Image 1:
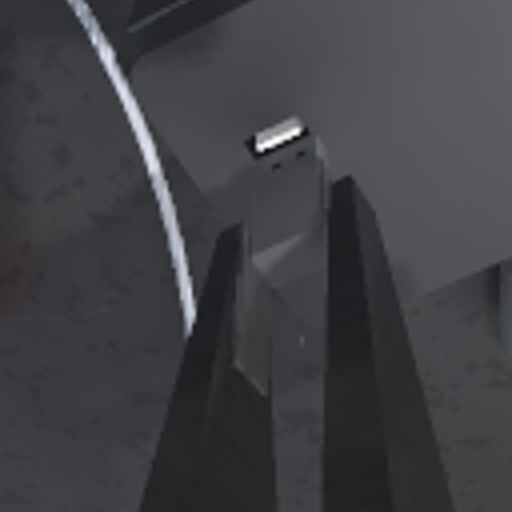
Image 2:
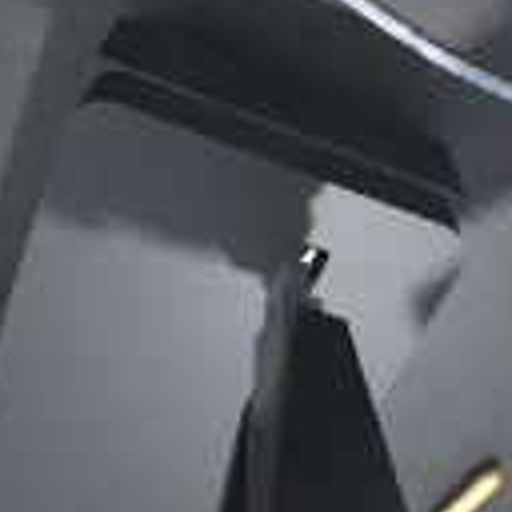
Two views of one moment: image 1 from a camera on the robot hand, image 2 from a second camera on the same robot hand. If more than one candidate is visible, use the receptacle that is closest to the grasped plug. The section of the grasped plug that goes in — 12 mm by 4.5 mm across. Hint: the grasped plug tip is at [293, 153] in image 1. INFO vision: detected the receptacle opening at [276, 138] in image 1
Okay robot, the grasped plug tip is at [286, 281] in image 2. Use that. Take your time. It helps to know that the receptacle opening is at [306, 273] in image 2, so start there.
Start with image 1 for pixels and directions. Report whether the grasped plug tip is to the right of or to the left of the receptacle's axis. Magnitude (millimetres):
3.4 mm right
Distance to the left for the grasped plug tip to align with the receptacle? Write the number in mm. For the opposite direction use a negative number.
3.4
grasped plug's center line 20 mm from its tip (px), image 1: [296, 210]
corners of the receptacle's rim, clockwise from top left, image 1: [241, 141], [298, 115], [311, 135], [255, 160]
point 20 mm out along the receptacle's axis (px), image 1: [275, 199]
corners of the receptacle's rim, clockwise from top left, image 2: [307, 243], [331, 252], [305, 301], [281, 293]
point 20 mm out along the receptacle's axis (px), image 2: [308, 333]
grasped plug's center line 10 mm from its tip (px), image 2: [287, 313]
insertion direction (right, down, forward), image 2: [-0.01, -0.40, 0.92]
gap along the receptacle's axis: 2.4 mm
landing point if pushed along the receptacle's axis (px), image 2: [286, 275]
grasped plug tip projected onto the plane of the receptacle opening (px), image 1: [293, 147]
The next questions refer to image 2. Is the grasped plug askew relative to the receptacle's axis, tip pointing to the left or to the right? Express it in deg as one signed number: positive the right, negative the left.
-1.2
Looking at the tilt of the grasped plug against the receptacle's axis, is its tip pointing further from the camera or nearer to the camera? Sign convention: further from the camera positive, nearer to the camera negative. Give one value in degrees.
-3.7
